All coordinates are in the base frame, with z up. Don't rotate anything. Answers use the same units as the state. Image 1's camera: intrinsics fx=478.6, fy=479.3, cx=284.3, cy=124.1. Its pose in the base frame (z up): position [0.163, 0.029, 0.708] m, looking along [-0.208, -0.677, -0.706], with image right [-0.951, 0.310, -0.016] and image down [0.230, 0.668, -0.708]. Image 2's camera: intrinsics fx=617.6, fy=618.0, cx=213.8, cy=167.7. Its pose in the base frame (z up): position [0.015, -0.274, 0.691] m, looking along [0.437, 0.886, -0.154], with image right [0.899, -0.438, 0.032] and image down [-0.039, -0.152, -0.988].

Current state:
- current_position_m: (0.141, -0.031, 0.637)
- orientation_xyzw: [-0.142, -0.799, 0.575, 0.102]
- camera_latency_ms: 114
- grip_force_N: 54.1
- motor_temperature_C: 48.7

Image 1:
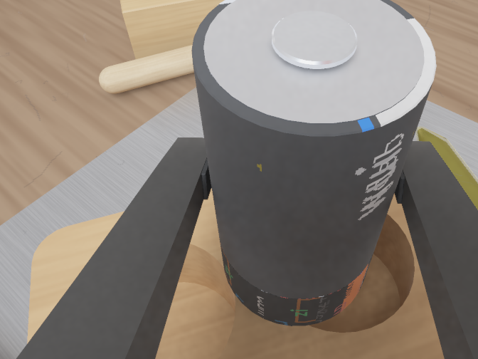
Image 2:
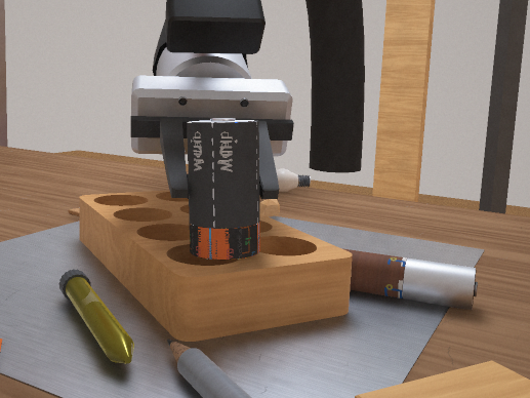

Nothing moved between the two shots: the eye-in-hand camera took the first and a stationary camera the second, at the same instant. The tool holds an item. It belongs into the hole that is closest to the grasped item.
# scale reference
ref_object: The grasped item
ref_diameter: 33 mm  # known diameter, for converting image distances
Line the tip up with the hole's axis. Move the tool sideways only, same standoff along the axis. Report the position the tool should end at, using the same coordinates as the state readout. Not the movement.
(0.132, -0.028, 0.637)
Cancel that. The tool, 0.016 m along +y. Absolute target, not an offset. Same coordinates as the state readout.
(0.141, -0.015, 0.637)
